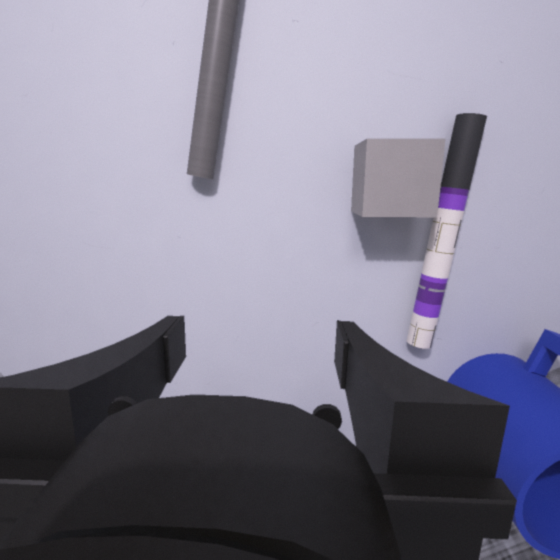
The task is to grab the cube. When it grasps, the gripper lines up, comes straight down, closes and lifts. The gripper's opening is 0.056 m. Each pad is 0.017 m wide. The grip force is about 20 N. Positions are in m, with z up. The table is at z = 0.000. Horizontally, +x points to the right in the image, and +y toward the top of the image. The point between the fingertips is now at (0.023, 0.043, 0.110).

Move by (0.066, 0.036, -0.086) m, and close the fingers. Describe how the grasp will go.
It's held firmly, and lifts cleanly.

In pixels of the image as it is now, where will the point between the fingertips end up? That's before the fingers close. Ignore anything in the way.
(388, 219)
